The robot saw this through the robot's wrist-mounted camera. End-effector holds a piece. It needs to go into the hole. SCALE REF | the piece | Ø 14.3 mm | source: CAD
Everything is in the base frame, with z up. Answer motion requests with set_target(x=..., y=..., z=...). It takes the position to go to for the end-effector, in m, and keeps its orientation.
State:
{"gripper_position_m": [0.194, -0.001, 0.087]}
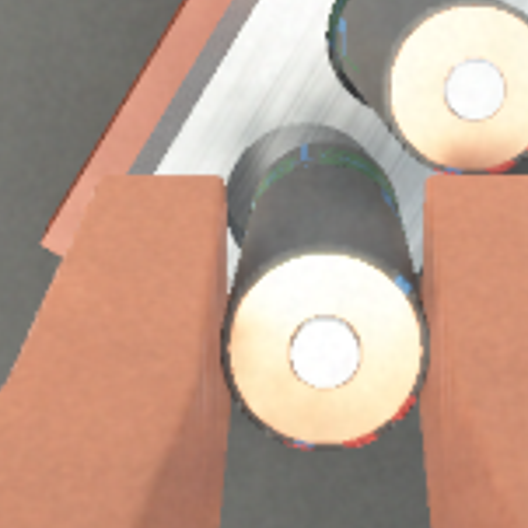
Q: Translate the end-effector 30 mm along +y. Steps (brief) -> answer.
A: Now at [0.194, -0.001, 0.087]
Move by [0.000, 0.030, 0.000]
x: 0.194 + 0.000 = 0.194
y: -0.001 + 0.030 = 0.029
z: 0.087 + 0.000 = 0.087
Answer: set_target(x=0.194, y=0.029, z=0.087)
